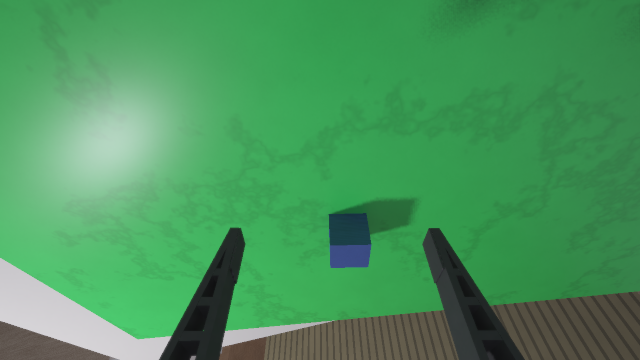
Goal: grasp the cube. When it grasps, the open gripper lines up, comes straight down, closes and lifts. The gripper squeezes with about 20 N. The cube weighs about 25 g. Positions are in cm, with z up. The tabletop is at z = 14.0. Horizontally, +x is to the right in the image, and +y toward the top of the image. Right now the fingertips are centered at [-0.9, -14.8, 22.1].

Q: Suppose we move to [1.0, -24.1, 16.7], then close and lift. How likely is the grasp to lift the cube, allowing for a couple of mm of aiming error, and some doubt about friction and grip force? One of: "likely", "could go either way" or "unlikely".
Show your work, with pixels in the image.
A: Open fingertips: [303, 253] and [403, 253]
Their height above the table: 2.7 cm
Way in: clear.
The fingers overlap it by 0.3 cm from their tips.
Width at the pads: 2.9 cm
Once gripped, the pads press on it head-on.
Weight: about 25 g
Center of mass: [348, 240], 0.0 cm horizontally from the middle of where it's gripped
The pads can hold that.
Answer: likely

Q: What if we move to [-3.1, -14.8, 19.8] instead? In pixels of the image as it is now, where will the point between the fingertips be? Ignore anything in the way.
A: [287, 197]

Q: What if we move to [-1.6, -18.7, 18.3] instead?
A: [318, 224]

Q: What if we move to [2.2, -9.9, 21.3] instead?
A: [433, 126]

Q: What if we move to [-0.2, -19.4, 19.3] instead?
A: [342, 245]
